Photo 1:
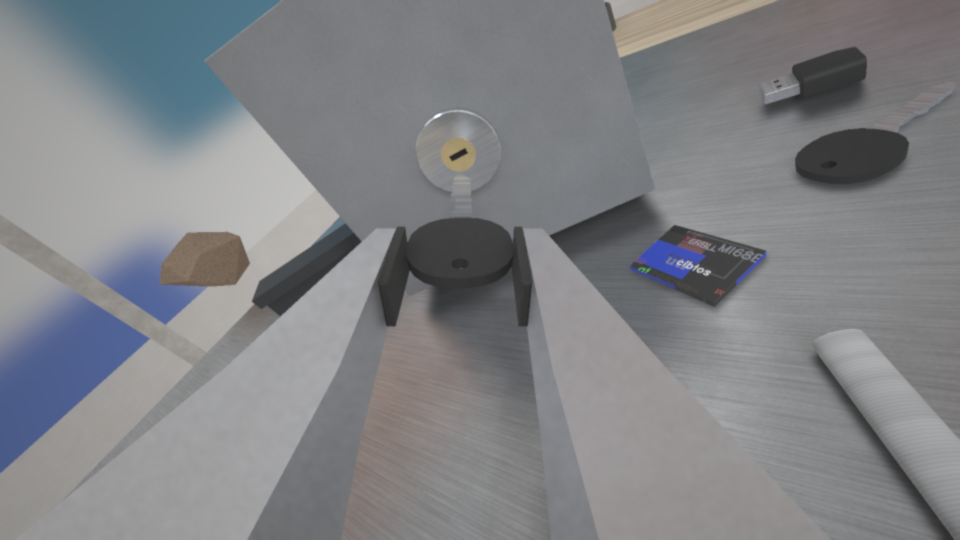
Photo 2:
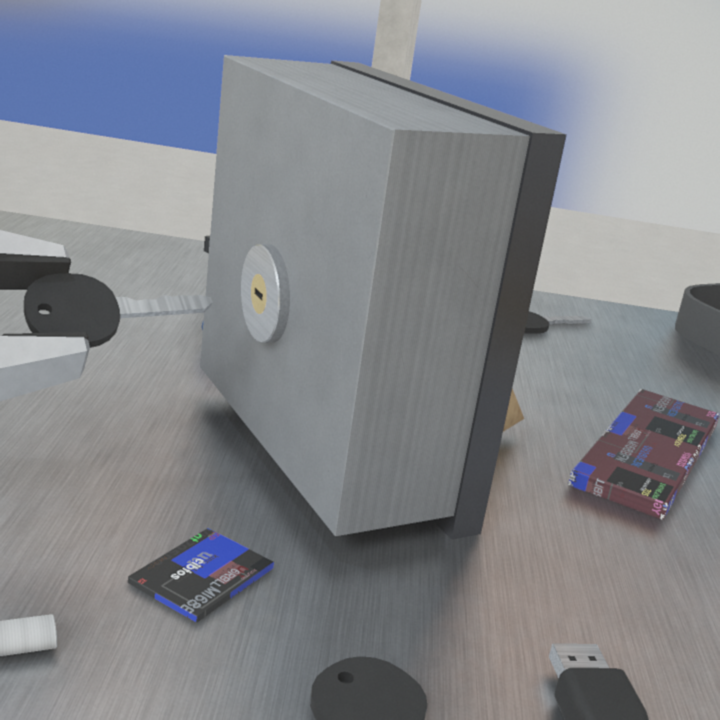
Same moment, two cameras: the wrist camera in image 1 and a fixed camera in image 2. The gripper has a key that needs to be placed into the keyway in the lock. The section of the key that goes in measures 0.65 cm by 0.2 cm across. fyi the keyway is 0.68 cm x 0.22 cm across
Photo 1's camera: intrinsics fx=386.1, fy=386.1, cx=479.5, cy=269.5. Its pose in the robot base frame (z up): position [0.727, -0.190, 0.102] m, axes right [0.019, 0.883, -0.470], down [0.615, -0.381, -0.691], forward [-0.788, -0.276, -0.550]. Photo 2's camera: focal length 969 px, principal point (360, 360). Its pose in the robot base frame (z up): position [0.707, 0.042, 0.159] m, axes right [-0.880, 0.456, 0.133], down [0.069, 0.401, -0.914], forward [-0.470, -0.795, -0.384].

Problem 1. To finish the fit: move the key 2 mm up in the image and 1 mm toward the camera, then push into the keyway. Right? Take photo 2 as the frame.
Not yet. Twist the key 28 deg counterclockwise, as seen from its back end. Then make that move, and guide it straight in.
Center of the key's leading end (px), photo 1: (460, 177)
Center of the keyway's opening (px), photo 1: (458, 154)
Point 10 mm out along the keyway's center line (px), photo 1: (457, 166)
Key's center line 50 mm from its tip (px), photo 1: (460, 271)
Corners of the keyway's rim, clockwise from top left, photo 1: (448, 156), (465, 147), (468, 153), (451, 161)
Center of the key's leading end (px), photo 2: (210, 301)
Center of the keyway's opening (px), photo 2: (258, 294)
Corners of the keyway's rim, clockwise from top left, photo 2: (254, 286), (263, 294), (262, 301), (254, 293)
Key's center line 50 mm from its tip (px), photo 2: (40, 312)
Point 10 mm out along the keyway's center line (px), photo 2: (228, 295)
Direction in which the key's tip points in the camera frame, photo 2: [0.87, -0.09, 0.48]
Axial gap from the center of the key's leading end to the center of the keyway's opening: 15 mm
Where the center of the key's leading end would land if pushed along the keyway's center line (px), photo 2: (258, 299)
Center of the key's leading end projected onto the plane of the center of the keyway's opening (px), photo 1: (461, 159)

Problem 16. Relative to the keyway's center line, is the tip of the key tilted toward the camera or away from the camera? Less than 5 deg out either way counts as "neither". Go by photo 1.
neither

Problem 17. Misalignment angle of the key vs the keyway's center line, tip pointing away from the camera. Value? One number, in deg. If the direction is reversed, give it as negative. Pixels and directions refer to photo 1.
0
